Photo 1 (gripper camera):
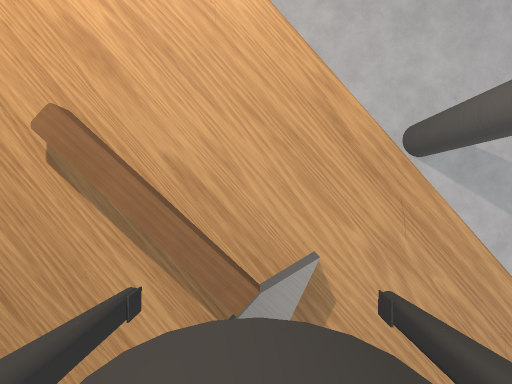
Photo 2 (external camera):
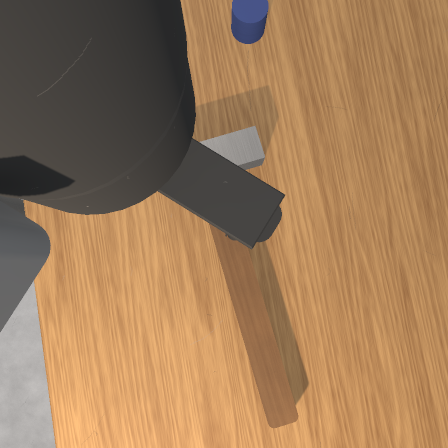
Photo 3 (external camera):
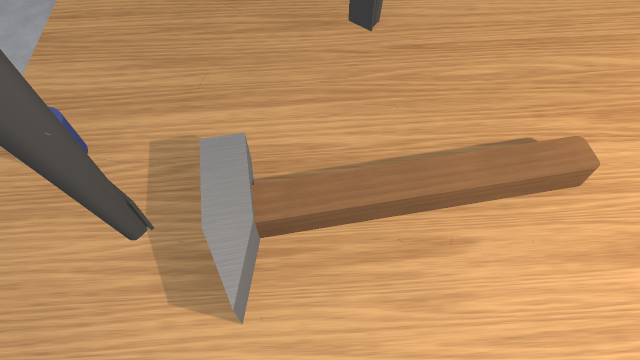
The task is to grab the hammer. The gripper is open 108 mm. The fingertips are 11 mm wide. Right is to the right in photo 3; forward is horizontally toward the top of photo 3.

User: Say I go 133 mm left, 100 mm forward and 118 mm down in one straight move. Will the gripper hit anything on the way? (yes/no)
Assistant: no
